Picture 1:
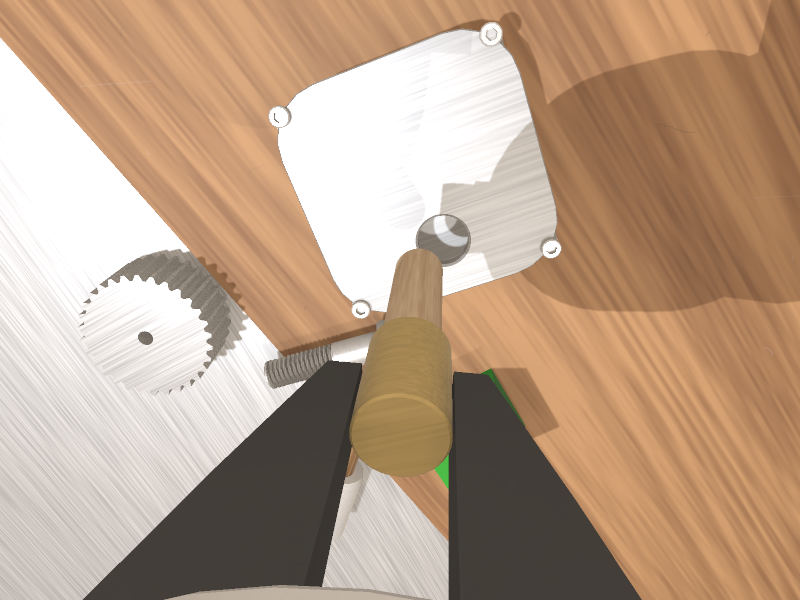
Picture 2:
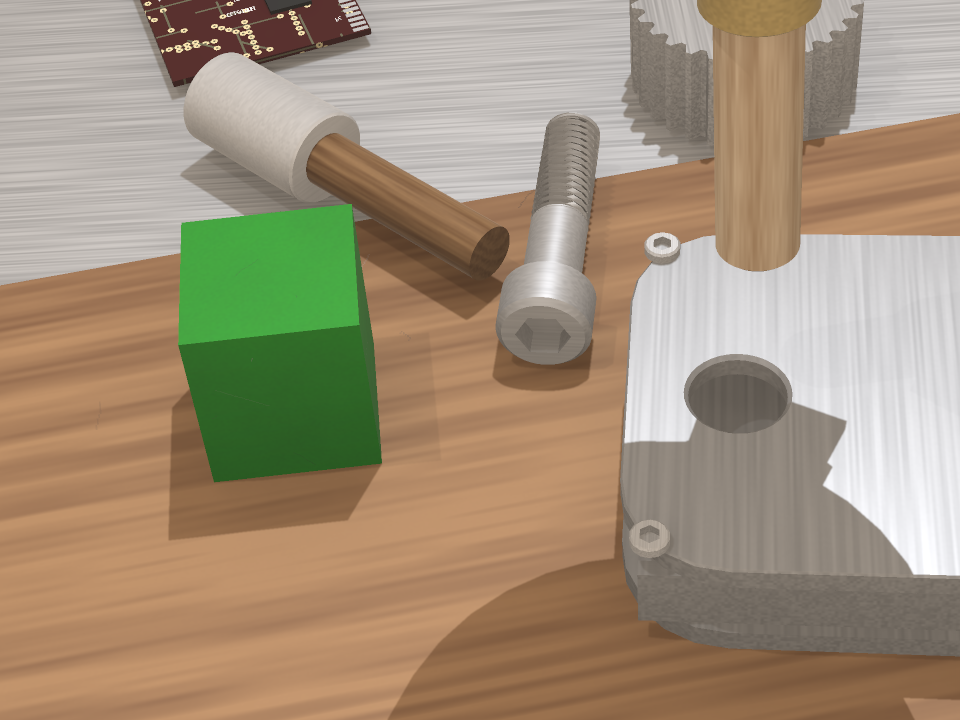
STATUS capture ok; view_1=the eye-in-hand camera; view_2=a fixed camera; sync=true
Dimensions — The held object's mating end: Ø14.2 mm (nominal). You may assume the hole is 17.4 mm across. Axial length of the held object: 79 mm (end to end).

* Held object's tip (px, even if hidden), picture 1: (419, 269)
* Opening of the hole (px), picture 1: (443, 240)
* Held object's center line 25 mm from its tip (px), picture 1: (415, 306)
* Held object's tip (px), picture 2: (757, 248)
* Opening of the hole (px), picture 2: (737, 393)
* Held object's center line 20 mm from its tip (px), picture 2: (758, 154)
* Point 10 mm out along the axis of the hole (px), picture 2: (739, 354)
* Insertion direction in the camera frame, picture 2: [0.07, 0.69, 0.72]
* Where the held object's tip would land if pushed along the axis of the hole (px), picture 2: (753, 361)
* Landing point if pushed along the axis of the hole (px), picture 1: (419, 241)

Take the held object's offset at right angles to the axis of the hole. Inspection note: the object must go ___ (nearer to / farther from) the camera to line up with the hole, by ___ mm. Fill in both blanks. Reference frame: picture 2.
Nearer to, 7.7 mm

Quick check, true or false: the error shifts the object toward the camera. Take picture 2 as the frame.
False

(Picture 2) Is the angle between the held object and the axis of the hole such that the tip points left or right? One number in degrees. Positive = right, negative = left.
1

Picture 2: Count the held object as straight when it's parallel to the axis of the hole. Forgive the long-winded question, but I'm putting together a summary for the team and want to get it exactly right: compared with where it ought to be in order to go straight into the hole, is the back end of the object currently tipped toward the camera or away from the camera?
Away

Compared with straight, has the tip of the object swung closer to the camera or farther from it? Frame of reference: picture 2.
closer

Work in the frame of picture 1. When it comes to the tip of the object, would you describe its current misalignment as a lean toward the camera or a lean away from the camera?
Toward

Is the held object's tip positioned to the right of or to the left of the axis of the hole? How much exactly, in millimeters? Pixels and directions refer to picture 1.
8.0 mm left

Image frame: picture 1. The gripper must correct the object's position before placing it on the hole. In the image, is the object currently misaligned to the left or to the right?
To the left
